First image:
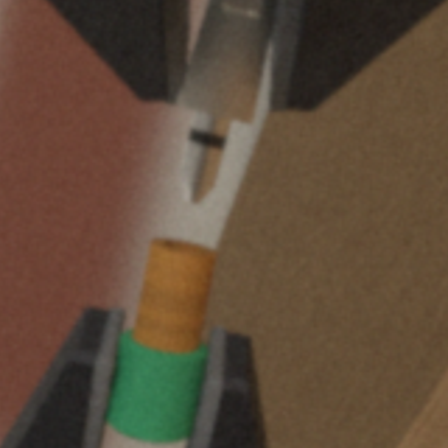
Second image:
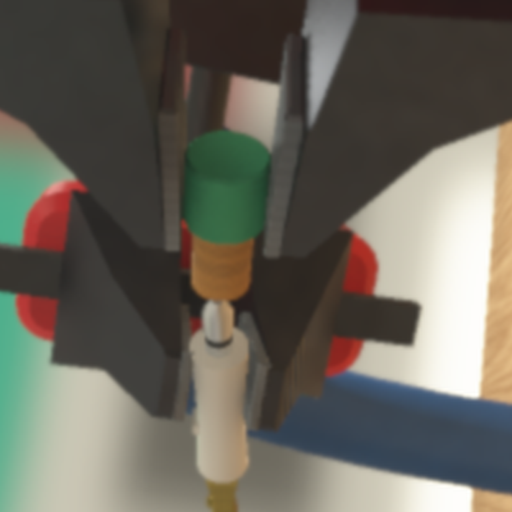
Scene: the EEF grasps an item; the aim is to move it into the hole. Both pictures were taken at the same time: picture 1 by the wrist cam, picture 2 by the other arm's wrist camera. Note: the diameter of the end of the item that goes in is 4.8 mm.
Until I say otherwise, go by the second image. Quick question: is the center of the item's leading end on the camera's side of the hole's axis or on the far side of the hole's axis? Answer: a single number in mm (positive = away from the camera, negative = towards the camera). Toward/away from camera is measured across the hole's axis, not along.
1.6

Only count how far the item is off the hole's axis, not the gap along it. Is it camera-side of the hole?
No.

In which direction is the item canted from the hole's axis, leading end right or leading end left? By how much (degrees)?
4° left

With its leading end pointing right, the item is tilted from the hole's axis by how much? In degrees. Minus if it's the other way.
-4
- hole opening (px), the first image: (184, 247)
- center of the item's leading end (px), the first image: (191, 201)
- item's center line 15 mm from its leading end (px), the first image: (221, 87)
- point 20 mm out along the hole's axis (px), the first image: (213, 94)
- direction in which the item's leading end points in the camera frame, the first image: [-0.26, 0.97, 0.05]
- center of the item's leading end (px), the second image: (217, 300)
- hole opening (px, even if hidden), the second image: (220, 280)
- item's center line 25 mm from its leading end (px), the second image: (220, 395)
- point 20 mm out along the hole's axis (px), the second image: (215, 362)
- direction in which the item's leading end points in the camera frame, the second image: [-0.02, -0.71, -0.70]
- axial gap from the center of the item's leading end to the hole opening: 6.2 mm
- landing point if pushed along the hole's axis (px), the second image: (219, 272)
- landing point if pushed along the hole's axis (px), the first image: (181, 249)

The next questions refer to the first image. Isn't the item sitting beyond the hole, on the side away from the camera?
No

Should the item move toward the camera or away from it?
away
